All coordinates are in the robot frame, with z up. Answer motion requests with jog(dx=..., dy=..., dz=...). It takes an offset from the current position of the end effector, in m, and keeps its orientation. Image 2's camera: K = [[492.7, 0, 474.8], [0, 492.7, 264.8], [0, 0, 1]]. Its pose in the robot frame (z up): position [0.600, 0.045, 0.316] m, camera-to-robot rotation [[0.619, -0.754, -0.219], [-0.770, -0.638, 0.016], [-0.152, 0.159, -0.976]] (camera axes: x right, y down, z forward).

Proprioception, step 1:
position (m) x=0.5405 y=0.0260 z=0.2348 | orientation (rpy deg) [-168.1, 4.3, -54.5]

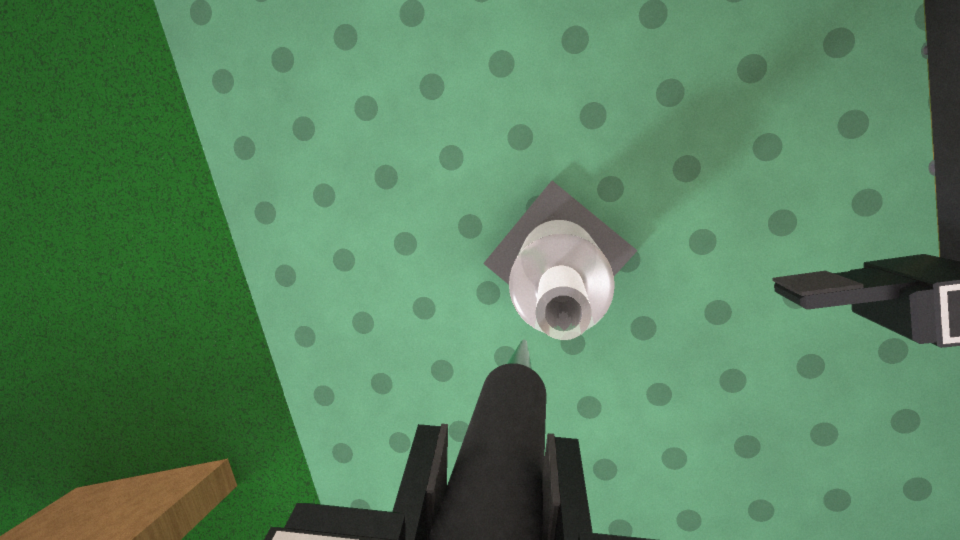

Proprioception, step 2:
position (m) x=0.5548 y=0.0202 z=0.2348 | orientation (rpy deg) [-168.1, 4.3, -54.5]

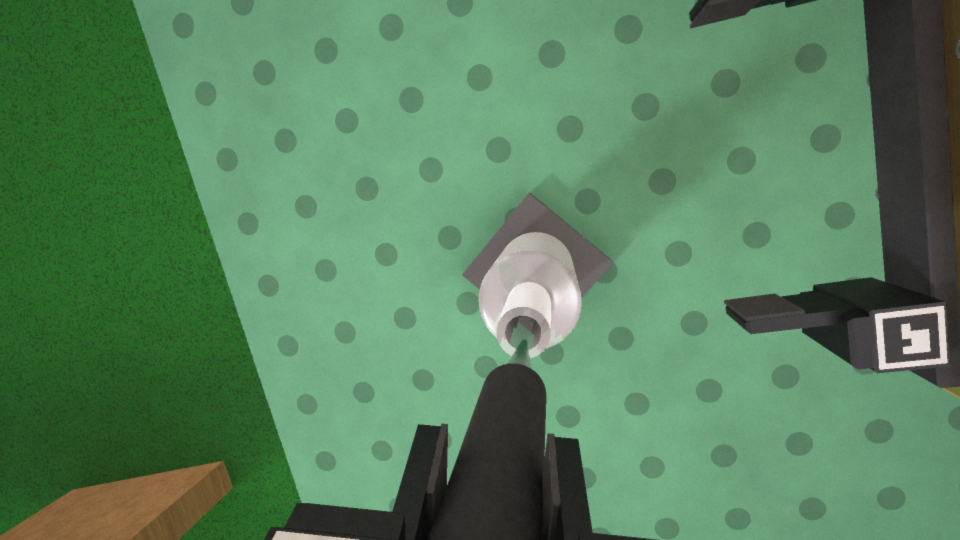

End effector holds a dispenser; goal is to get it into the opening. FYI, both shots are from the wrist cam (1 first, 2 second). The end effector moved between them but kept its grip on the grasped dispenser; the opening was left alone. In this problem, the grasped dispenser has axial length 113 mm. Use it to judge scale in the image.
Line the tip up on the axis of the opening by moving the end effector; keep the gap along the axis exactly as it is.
jog(dx=0.0025, dy=0.0024, dz=0.0000)

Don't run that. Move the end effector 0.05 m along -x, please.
jog(dx=-0.0500, dy=0.0000, dz=0.0000)

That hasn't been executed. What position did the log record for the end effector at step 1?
x=0.5405 y=0.0260 z=0.2348
